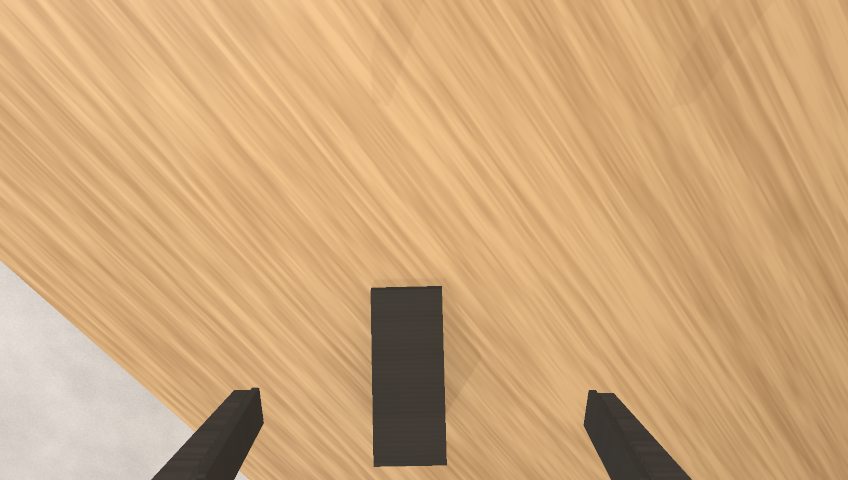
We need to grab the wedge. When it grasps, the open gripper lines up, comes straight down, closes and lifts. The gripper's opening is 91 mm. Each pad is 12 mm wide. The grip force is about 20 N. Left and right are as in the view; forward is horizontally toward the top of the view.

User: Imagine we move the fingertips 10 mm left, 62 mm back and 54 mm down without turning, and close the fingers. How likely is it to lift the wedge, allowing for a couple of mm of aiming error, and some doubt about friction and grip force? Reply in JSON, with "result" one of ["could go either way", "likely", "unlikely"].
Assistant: {"result": "could go either way"}
